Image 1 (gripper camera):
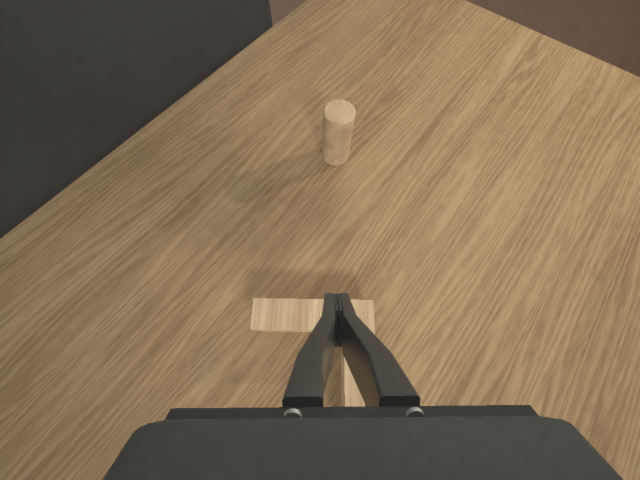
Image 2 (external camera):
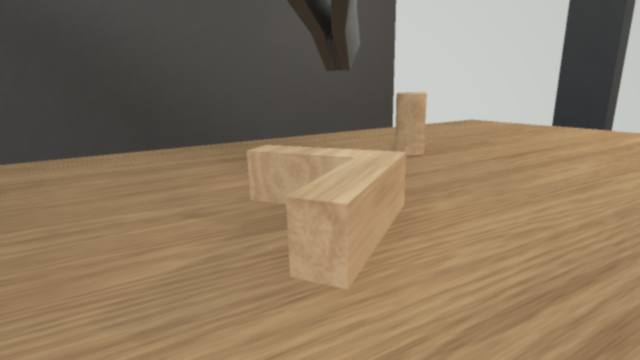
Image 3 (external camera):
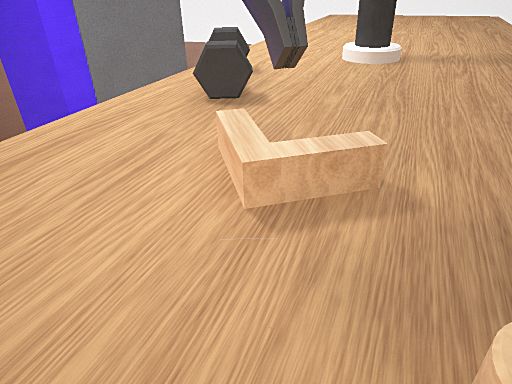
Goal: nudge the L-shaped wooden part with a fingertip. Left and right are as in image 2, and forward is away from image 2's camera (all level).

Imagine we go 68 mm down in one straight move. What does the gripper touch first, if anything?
The L-shaped wooden part
